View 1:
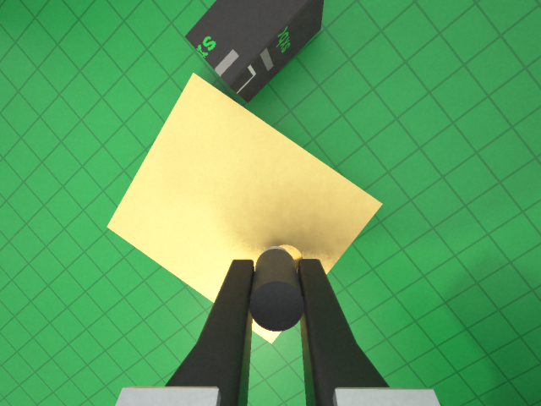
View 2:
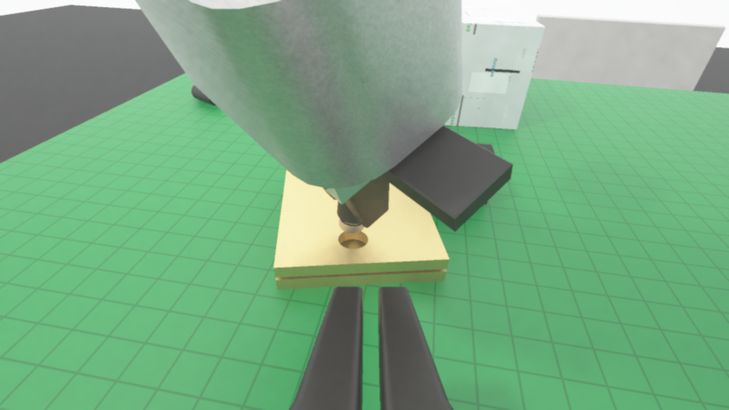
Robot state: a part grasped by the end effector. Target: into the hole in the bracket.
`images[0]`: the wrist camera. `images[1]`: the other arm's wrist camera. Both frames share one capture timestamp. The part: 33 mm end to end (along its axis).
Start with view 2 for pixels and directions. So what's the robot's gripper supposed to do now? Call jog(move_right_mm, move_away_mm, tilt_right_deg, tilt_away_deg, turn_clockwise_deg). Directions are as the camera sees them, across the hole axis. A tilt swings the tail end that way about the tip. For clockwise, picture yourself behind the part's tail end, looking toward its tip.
jog(0.8, -4.1, -5, 6, 0)
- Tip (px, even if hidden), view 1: (275, 260)
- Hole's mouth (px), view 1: (285, 261)
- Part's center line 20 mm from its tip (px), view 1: (276, 284)
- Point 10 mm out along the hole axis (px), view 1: (283, 271)
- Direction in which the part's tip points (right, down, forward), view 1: [0.00, -0.15, 0.99]
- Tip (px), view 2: (351, 224)
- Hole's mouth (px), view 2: (353, 239)
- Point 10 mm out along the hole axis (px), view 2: (353, 221)
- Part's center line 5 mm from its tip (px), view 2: (352, 216)
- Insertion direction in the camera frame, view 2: [-0.03, 0.82, 0.57]
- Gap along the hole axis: 4.9 mm
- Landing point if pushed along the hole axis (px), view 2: (351, 233)
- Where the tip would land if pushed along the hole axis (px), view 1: (276, 256)
